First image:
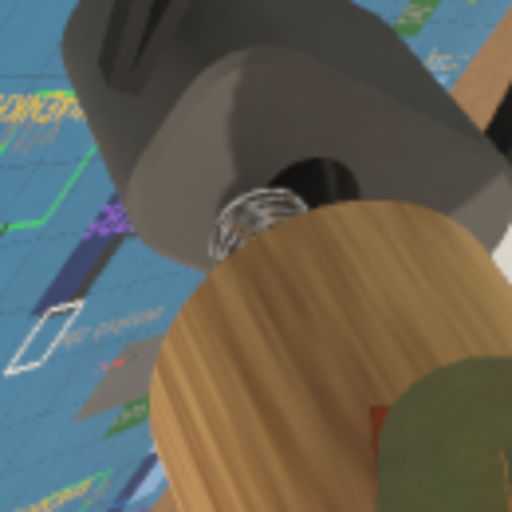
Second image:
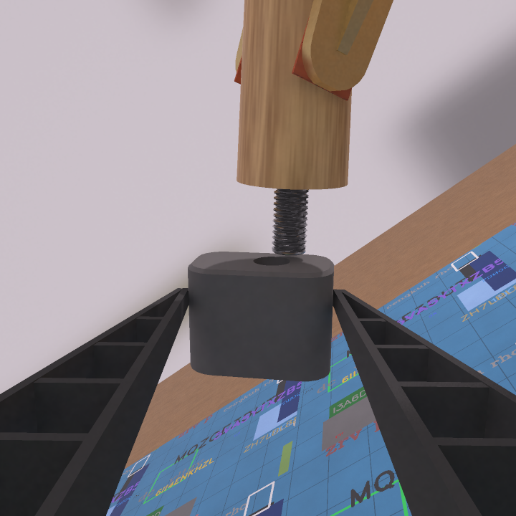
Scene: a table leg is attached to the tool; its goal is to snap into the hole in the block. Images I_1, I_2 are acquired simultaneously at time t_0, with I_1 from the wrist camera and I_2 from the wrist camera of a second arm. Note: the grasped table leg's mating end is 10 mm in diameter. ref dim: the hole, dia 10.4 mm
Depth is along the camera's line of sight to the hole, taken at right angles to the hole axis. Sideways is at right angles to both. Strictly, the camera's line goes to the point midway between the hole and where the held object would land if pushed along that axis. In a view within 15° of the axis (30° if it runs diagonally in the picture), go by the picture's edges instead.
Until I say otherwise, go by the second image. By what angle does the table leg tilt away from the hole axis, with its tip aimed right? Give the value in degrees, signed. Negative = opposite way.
-1.6
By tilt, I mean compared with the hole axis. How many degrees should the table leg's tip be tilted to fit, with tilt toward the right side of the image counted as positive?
1.6°
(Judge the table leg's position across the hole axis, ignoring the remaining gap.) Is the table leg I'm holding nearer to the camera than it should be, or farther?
It's farther than it should be.
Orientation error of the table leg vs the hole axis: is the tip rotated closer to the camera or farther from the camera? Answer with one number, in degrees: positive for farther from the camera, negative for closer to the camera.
+1.4
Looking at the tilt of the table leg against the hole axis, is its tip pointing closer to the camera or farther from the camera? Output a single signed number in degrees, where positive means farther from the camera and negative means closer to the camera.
+1.4
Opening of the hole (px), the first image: (308, 206)
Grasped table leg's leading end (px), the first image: (259, 232)
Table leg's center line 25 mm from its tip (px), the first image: (359, 411)
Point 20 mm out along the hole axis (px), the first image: (392, 343)
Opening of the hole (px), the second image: (271, 261)
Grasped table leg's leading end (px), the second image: (288, 251)
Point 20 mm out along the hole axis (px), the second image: (272, 189)
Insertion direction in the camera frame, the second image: [0.00, 0.97, 0.23]
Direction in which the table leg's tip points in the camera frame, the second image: [-0.03, 0.97, 0.26]
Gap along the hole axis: 2.1 mm
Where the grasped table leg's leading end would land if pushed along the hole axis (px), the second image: (288, 258)
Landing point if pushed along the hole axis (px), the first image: (251, 218)
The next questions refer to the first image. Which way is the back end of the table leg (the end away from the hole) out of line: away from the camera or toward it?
Toward it
